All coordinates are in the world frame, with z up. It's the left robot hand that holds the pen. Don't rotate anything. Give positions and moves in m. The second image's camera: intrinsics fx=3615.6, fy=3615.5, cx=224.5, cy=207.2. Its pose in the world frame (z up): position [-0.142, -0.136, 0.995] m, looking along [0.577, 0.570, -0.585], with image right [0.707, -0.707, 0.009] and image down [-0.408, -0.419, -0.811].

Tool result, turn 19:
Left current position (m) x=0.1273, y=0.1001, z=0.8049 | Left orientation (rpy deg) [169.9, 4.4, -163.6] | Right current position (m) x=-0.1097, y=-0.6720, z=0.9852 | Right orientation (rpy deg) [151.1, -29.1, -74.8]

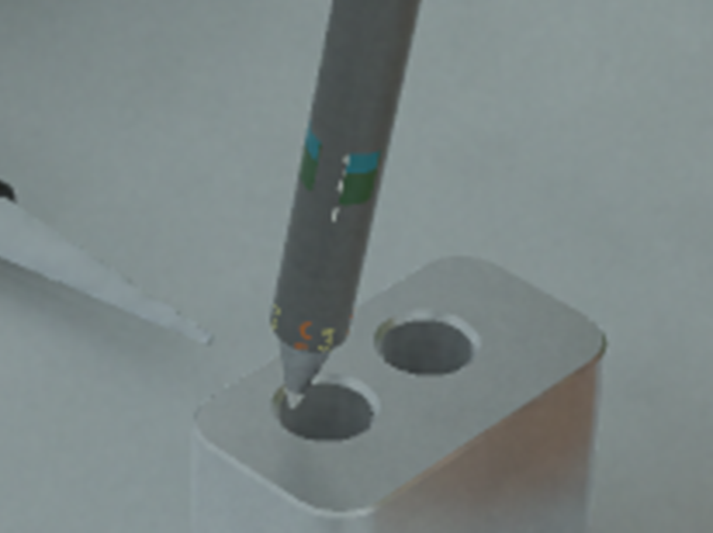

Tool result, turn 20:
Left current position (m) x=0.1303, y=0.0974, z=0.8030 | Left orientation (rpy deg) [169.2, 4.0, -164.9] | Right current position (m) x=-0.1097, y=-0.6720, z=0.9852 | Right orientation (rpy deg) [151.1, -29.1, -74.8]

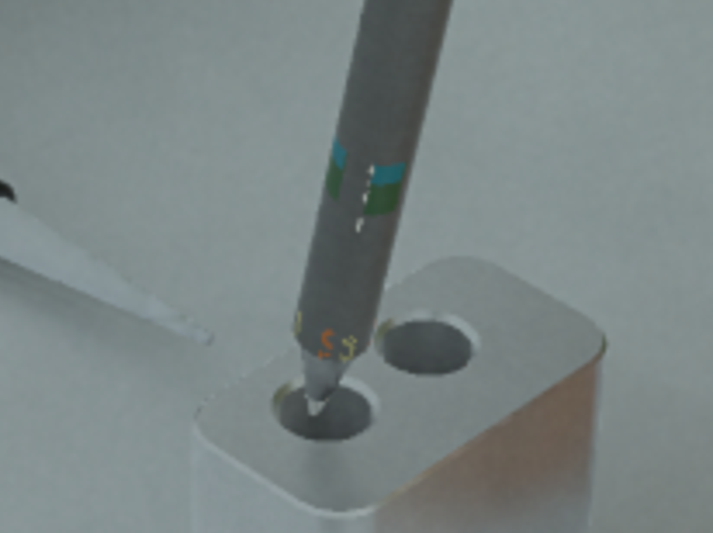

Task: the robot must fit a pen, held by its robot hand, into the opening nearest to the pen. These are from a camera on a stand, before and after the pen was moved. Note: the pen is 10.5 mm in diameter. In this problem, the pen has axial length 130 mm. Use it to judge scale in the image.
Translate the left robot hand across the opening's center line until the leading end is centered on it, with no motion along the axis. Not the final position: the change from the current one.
x=0.0024, y=0.0000, z=0.0000
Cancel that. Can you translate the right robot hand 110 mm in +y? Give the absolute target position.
x=-0.1097, y=-0.5620, z=0.9852
